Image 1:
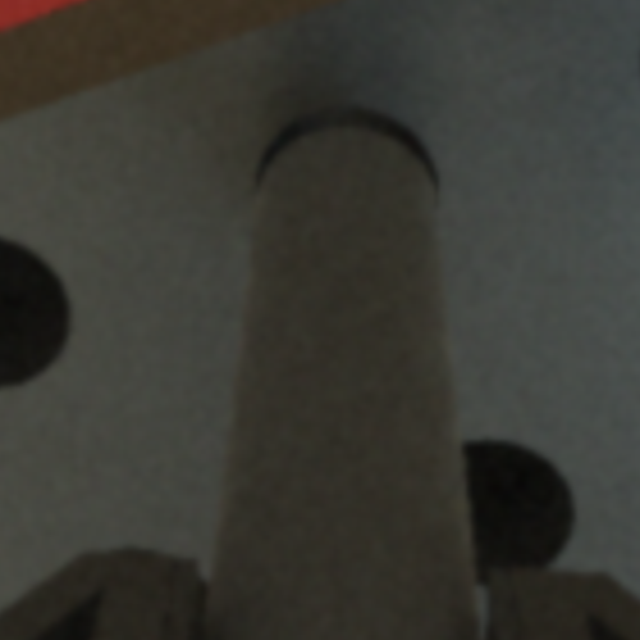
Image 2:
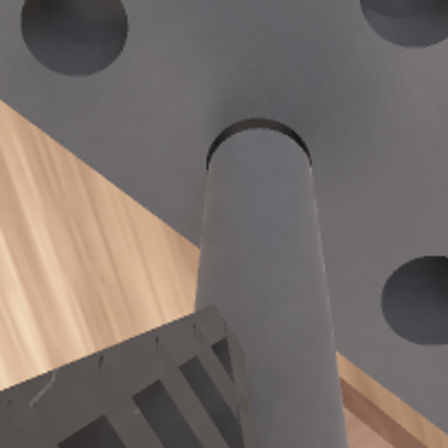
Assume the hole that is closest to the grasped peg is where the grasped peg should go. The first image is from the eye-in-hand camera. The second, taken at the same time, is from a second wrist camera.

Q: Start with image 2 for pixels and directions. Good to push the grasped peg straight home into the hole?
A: Yes. It's lined up and straight, so guide it straight in.
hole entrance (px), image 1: (346, 190)
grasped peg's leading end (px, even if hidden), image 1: (346, 199)
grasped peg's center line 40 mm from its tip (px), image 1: (342, 540)
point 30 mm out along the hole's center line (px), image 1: (343, 416)
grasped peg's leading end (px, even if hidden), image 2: (259, 170)
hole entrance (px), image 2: (258, 167)
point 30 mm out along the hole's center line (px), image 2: (260, 293)
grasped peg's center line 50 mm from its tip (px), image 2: (263, 437)
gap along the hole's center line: 1.3 mm
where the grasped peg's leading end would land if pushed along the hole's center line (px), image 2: (259, 166)
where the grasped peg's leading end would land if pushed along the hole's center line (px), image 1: (346, 191)
